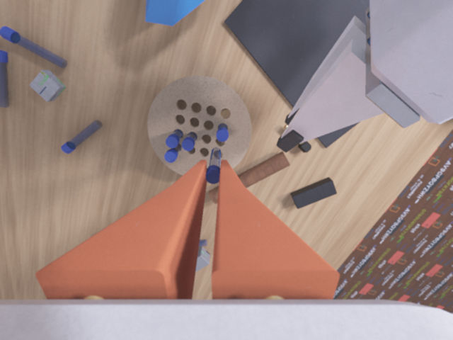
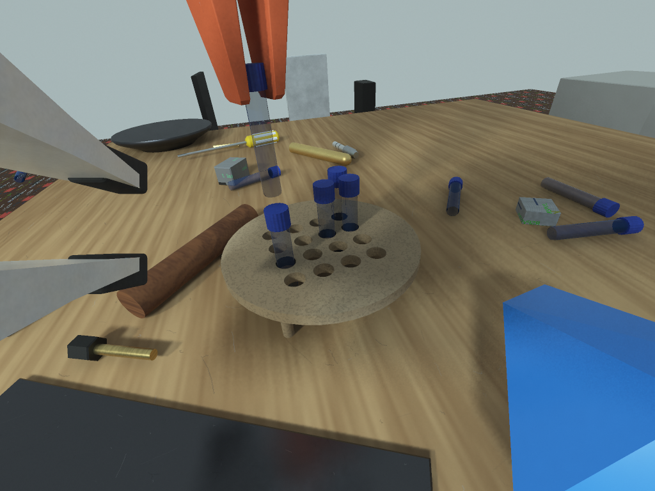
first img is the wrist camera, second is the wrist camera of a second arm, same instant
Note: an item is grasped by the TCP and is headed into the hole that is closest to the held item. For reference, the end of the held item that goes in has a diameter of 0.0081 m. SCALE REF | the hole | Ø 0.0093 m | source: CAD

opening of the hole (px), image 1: (220, 141)
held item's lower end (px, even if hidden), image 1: (216, 151)
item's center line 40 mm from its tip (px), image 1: (213, 170)
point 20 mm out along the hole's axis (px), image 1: (219, 148)
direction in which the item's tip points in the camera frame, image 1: [0.00, -0.41, 0.91]
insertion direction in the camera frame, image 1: [0.00, -0.41, 0.91]
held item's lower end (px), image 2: (272, 193)
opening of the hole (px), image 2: (277, 247)
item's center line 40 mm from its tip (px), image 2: (254, 94)
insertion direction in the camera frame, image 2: [0.07, 0.82, 0.57]
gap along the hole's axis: 28.1 mm
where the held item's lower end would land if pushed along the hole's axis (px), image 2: (282, 245)
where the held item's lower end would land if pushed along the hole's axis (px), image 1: (217, 142)
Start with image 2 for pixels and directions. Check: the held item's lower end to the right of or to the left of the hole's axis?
right
